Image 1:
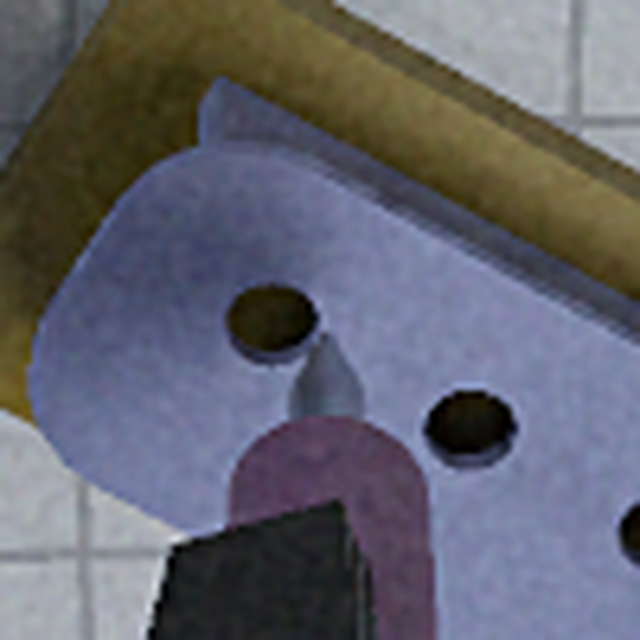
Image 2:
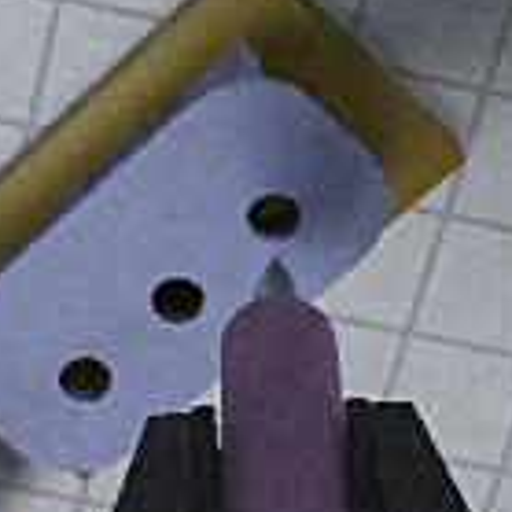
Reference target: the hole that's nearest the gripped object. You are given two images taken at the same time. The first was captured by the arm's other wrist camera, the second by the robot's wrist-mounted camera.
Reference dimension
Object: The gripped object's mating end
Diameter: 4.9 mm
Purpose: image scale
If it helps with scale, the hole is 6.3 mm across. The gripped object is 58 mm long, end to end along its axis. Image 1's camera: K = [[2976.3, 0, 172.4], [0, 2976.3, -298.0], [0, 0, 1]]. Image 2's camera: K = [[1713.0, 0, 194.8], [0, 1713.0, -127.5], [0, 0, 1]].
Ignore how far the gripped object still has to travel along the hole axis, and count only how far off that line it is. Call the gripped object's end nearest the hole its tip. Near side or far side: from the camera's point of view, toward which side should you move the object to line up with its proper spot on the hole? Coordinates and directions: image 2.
Near side
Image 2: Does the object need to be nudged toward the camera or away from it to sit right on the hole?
Toward it
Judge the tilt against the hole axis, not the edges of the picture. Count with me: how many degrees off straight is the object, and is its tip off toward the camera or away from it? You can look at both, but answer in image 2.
2 degrees, away from the camera.
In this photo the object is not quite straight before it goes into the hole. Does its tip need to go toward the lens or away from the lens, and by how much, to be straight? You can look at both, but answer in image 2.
Toward the lens, 2°
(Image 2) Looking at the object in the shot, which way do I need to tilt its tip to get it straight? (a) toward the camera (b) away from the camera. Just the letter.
a
